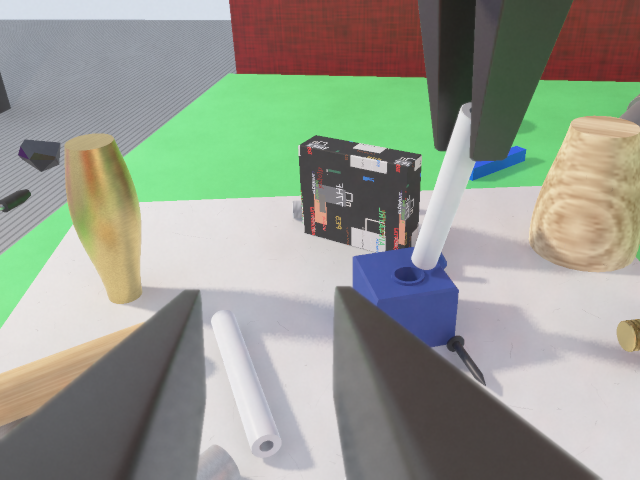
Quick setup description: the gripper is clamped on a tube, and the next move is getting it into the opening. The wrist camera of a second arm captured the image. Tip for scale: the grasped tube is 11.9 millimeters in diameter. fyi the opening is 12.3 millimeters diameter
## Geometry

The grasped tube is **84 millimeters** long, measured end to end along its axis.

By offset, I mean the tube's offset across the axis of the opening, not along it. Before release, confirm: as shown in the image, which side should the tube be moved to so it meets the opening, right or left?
Left
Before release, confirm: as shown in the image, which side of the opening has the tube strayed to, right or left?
Right
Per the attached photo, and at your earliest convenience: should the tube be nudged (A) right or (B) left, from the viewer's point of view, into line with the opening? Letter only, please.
B
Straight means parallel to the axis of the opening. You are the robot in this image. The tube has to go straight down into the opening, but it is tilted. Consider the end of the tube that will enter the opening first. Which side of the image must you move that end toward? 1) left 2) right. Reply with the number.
2
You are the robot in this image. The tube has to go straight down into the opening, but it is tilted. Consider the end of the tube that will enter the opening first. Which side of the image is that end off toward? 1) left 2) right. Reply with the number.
1
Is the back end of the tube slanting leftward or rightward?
It slants rightward.
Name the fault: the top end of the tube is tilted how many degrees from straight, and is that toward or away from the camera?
17 degrees toward the camera
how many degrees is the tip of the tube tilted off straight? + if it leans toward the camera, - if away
-17°
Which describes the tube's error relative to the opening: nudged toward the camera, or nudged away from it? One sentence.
It's nudged away from the camera.
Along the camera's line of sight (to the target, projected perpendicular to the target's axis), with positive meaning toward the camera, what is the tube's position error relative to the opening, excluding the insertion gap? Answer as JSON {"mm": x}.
{"mm": -7.1}
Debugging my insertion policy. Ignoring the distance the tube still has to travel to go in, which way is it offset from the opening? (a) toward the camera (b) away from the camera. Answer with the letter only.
b
